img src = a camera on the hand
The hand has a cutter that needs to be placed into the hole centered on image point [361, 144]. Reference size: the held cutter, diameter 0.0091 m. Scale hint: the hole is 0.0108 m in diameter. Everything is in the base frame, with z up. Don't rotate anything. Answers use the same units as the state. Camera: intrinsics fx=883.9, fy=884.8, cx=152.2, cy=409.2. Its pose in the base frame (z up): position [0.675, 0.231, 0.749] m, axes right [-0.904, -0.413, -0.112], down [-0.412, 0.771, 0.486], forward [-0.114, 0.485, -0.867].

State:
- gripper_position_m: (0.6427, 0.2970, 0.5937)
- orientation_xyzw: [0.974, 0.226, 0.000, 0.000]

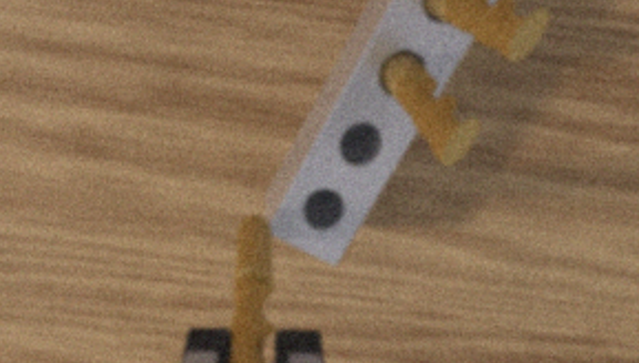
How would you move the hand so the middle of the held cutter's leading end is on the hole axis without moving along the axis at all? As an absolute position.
(0.6279, 0.2658, 0.5937)
